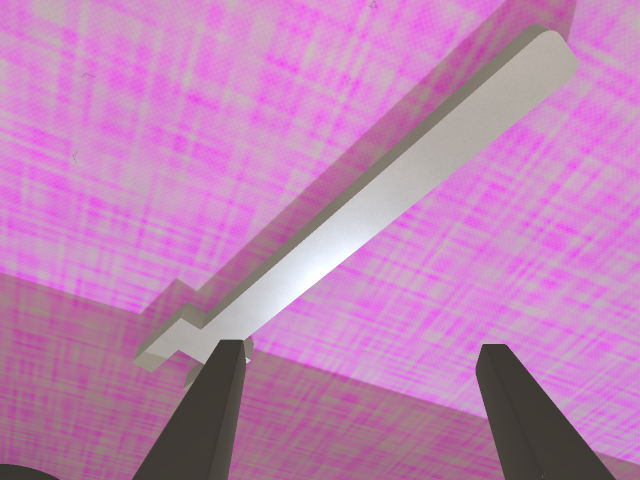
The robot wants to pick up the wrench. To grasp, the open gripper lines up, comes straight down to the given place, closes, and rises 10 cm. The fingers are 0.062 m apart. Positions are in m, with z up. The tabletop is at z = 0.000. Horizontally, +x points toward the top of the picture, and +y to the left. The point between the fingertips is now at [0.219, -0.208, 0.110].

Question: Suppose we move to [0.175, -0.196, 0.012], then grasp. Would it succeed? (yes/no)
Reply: no
